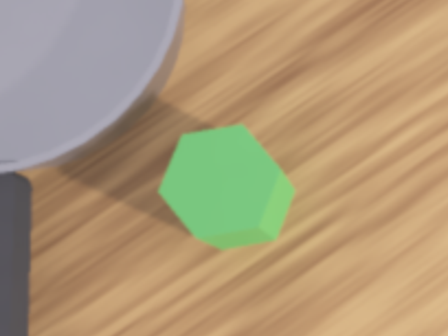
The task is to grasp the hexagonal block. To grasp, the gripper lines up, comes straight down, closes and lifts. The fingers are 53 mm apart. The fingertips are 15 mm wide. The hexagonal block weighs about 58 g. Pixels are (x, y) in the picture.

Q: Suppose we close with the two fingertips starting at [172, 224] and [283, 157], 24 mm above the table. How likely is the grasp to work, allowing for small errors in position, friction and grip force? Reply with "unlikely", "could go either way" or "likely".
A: likely
